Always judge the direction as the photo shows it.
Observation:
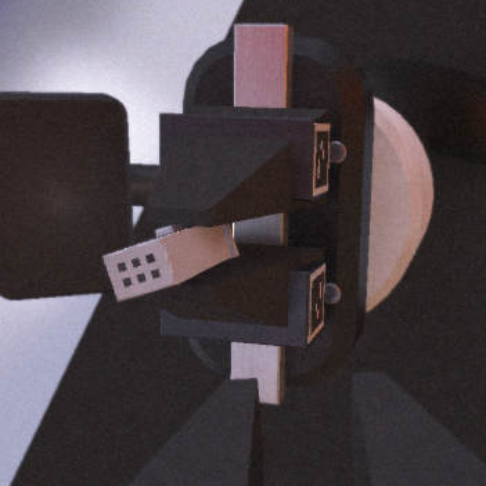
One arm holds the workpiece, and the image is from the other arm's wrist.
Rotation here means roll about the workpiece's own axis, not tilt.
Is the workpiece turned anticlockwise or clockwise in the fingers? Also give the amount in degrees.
Anticlockwise, 19.7 degrees
